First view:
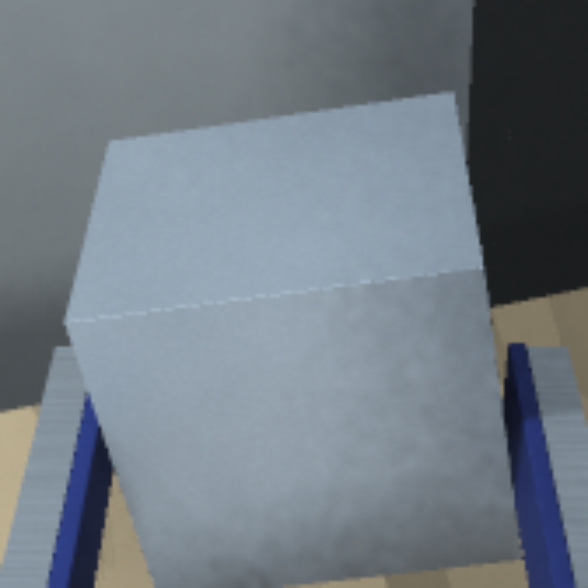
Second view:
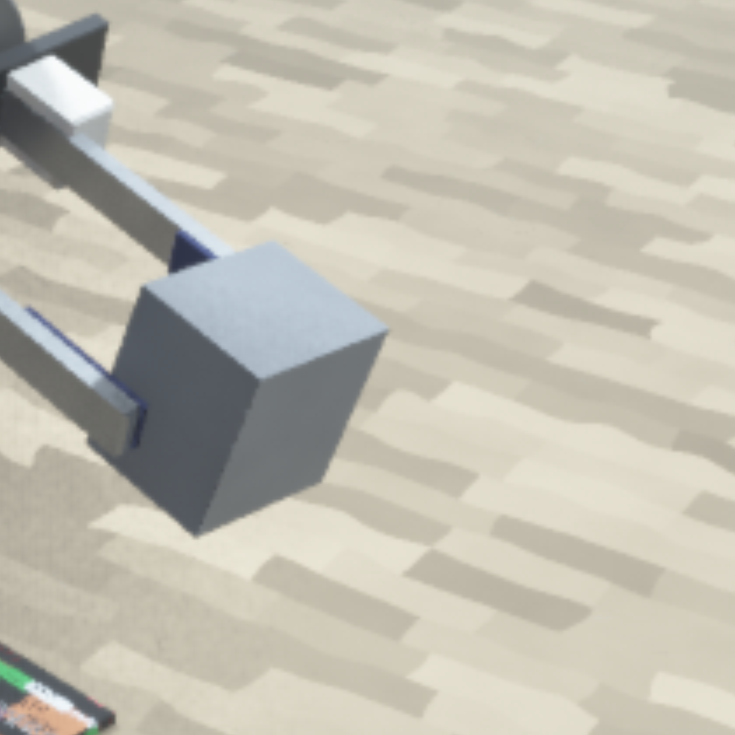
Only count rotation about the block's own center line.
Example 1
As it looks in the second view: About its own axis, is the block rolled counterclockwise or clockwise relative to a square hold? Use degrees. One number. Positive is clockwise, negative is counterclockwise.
+10
